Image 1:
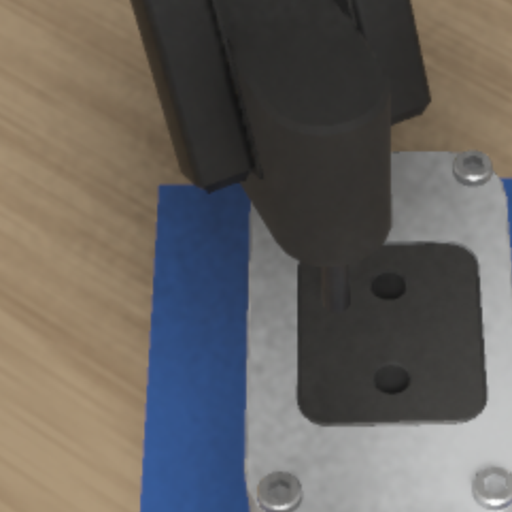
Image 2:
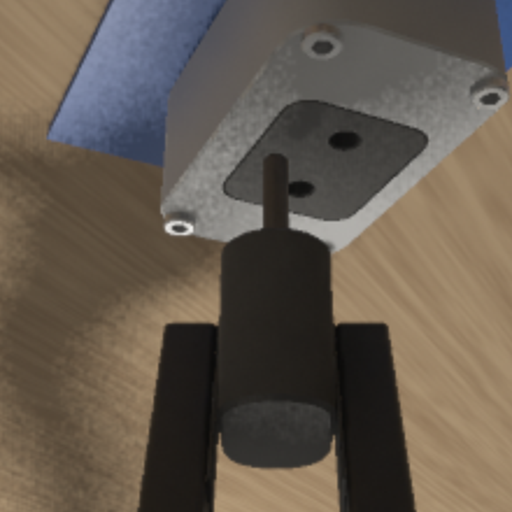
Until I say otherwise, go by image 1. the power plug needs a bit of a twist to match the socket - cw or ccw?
cw
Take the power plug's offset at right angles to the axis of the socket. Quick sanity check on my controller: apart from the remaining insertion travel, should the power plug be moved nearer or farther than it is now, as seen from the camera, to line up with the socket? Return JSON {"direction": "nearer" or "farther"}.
{"direction": "nearer"}
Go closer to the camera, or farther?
Closer.
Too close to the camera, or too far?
Too far.
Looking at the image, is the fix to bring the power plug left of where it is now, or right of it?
The fix is to bring it right.
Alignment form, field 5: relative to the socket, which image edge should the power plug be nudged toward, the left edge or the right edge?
Right edge
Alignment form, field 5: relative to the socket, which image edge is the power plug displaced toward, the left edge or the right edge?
Left edge
